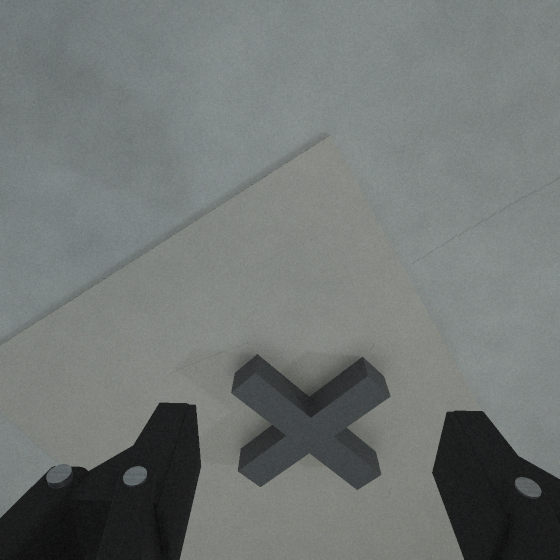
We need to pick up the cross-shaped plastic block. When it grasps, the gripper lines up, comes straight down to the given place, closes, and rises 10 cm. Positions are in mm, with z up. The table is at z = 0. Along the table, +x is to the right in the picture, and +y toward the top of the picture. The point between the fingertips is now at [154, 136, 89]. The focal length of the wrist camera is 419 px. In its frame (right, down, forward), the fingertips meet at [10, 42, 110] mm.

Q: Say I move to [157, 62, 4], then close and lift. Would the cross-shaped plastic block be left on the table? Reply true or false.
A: false

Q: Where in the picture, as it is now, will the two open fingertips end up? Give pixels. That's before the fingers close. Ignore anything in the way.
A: [248, 420] and [369, 423]

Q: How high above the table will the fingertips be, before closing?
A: 4 mm
